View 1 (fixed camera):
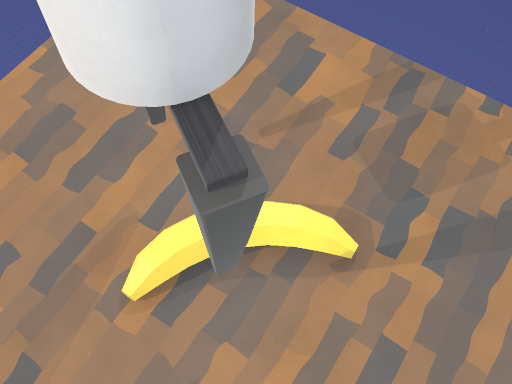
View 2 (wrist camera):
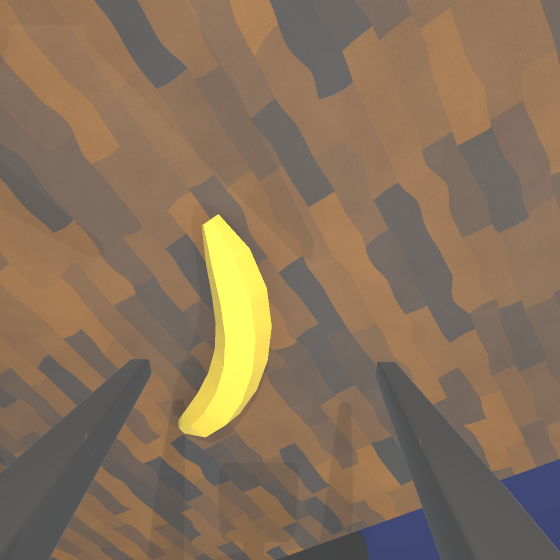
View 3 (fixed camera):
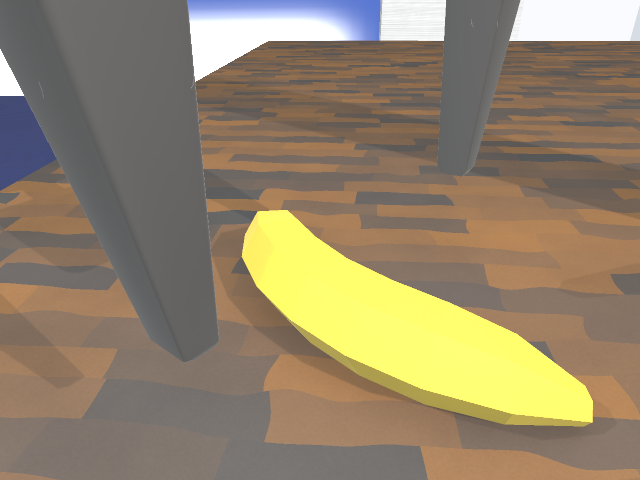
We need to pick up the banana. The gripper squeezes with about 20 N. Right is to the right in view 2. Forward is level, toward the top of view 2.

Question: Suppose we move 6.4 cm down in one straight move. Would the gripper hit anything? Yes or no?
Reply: Yes

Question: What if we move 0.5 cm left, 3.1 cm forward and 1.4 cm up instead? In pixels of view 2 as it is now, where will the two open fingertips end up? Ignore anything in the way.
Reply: (108, 320) and (383, 322)
